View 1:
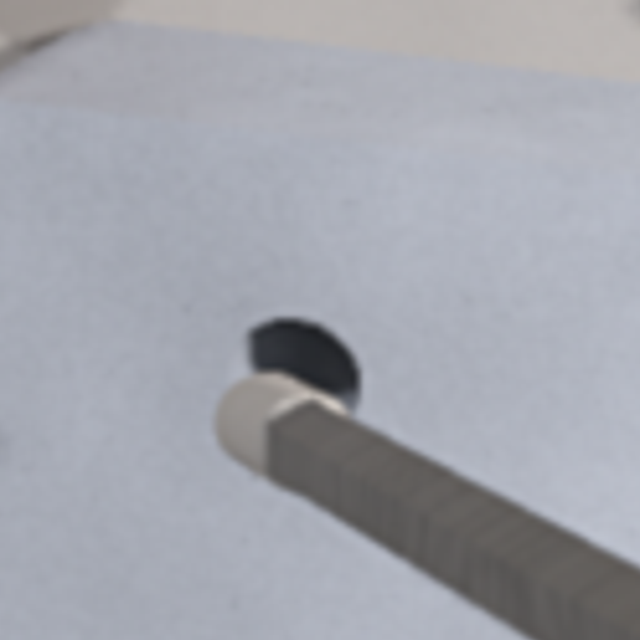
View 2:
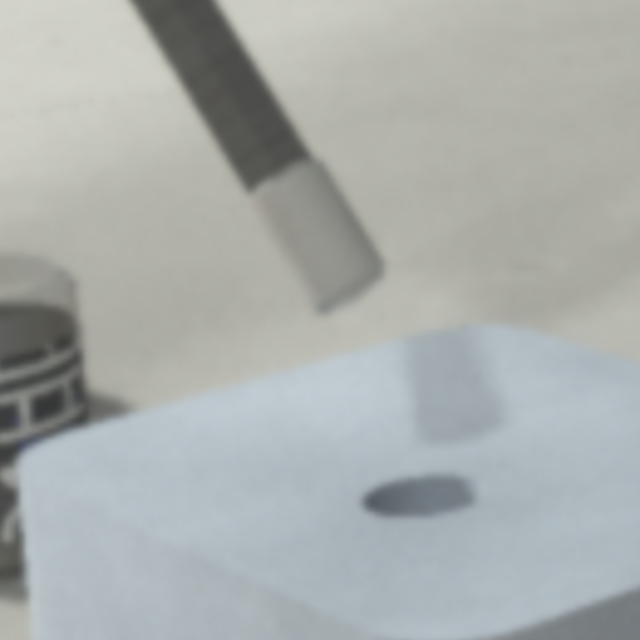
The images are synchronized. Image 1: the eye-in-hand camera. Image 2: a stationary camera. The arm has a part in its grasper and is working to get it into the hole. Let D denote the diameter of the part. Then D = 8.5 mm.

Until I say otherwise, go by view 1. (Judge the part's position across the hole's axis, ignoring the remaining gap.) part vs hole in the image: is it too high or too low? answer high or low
high

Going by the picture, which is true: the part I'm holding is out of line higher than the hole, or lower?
higher

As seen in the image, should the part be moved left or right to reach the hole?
Left

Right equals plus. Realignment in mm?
-3.5 mm

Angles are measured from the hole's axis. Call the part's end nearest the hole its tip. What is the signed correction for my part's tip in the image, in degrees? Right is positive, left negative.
32.7°

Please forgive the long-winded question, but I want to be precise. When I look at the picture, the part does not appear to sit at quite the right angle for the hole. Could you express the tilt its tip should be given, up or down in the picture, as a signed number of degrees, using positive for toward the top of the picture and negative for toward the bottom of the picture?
+7.8°

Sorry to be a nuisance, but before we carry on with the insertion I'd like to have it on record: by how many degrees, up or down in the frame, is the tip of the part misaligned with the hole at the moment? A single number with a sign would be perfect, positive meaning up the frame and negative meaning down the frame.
-7.8°

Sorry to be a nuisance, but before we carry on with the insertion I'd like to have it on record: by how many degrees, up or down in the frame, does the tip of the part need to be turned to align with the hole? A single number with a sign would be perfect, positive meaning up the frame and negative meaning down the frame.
+7.8°
